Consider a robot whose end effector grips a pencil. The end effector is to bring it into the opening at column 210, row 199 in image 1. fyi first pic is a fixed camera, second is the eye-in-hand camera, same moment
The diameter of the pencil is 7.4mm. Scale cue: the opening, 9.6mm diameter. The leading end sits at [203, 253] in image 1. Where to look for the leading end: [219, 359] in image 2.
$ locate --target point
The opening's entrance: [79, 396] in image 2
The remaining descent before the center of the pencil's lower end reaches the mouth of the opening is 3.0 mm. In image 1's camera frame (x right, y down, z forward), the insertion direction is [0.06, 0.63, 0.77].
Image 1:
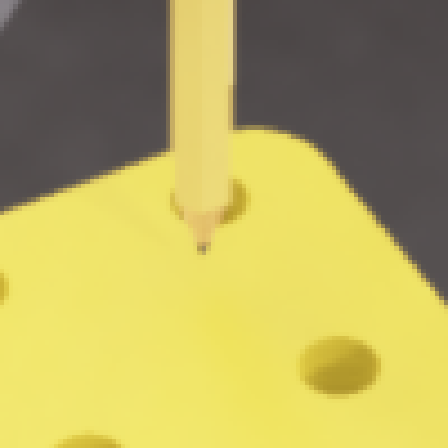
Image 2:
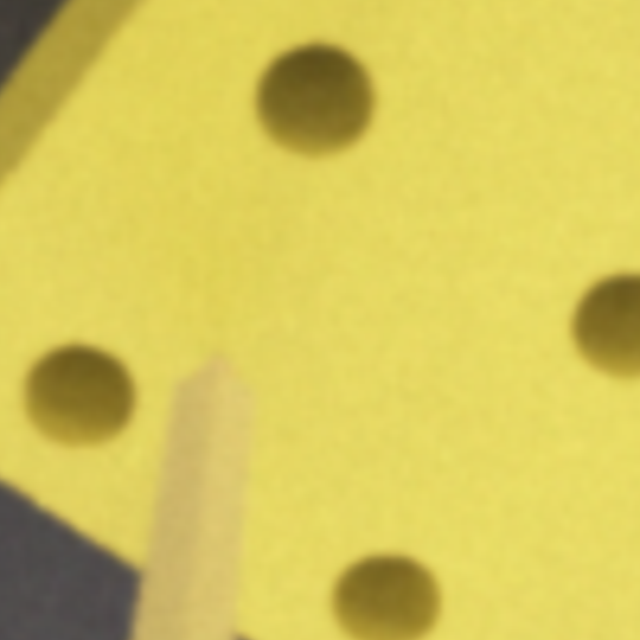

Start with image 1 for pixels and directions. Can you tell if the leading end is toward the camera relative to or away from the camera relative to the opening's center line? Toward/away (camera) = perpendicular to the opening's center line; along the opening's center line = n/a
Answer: toward
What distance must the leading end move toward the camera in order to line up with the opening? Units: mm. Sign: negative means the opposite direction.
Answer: -12
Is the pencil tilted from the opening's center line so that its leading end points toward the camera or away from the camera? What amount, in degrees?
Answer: toward, 2 degrees
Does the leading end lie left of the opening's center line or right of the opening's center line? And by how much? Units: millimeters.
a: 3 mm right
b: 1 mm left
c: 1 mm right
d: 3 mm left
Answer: b
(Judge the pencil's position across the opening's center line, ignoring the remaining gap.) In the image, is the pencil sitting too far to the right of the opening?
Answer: No
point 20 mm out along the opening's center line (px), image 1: [207, 69]
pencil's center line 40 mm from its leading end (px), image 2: [188, 604]
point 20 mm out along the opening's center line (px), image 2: [62, 508]
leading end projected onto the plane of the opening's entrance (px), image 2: [219, 344]
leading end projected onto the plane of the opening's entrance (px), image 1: [203, 271]
